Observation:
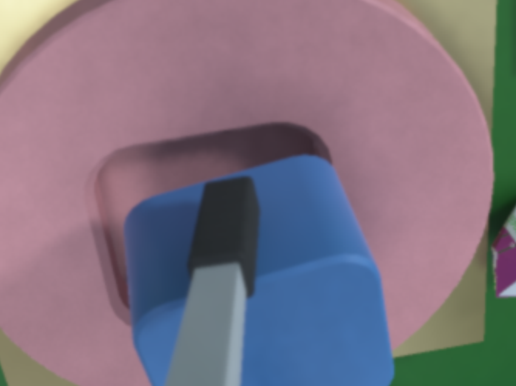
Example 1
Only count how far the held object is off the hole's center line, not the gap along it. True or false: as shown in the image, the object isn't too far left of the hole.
True
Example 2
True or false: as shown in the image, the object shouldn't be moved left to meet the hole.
False
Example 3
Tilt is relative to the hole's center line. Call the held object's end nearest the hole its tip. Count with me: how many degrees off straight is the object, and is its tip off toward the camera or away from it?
6 degrees, toward the camera.
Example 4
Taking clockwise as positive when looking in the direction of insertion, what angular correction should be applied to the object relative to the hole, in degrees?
6°
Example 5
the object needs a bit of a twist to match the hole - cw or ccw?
cw
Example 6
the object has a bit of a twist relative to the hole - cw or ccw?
ccw
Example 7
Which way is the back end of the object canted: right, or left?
It's canted right.
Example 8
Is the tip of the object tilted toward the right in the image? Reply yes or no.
no
